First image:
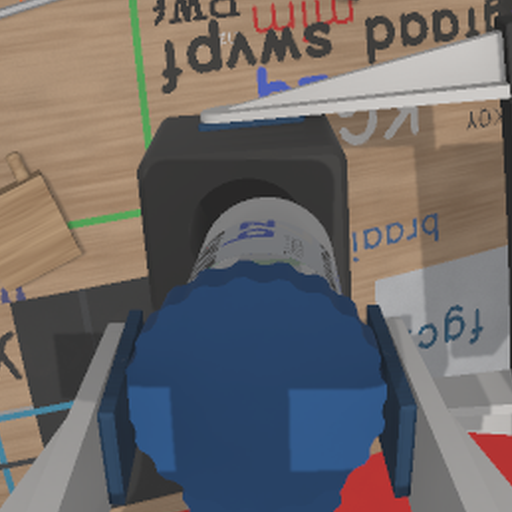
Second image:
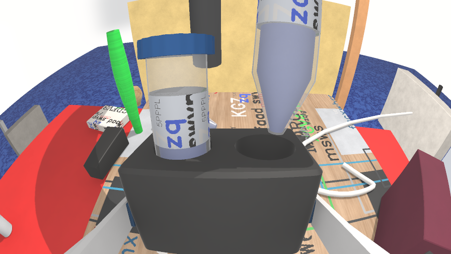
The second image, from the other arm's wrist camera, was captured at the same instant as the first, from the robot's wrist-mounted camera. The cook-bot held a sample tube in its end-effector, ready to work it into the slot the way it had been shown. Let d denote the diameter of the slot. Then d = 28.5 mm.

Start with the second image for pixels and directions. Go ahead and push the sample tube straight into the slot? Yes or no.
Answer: No. Swing the sample tube's tail end 5° left and 4° closer to the camera, pivoting on its tip. Move the sample tube 4 mm left and 4 mm farther from the camera. Then slide it straight in.
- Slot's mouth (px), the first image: [248, 235]
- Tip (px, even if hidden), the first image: [269, 233]
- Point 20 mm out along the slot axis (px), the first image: [248, 267]
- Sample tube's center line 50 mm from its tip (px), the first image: [263, 305]
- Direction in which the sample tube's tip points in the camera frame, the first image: [0.01, -0.12, 0.99]
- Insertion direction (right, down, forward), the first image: [-0.04, -0.22, 0.98]
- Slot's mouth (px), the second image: [265, 145]
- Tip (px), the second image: [275, 132]
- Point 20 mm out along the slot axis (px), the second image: [267, 102]
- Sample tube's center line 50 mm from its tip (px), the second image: [289, 13]
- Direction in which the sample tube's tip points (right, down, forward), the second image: [-0.08, 0.95, 0.29]
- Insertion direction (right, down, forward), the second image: [0.02, 0.94, 0.33]
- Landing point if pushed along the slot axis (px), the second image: [274, 150]
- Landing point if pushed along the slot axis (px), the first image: [268, 221]
